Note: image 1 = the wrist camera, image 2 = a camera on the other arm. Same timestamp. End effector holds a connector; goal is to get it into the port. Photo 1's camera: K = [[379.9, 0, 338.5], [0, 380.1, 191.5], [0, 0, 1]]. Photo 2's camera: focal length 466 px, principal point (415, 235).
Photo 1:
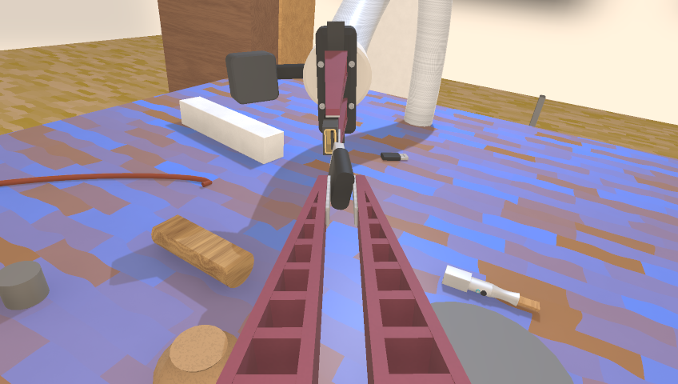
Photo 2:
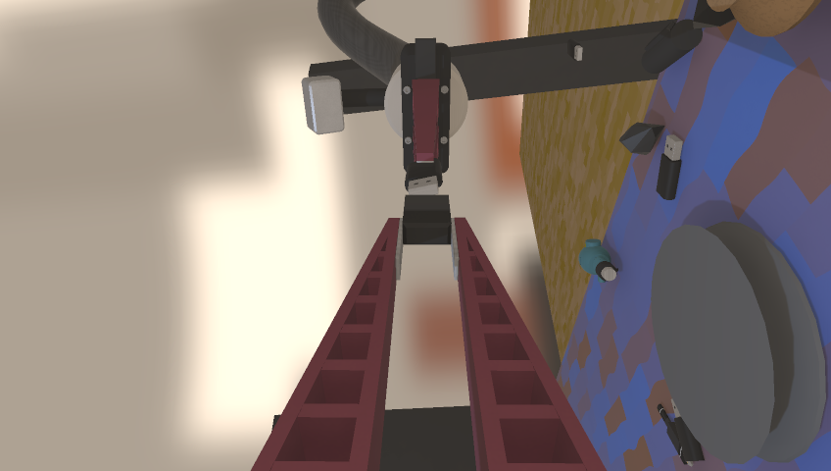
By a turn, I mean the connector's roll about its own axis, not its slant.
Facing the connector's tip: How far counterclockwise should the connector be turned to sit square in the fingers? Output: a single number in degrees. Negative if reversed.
-11.9

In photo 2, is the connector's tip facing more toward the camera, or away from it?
Toward

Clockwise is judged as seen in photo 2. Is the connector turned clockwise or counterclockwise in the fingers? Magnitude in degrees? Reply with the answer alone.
11.9 degrees counterclockwise

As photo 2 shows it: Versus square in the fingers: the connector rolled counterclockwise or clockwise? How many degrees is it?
11.9 degrees counterclockwise
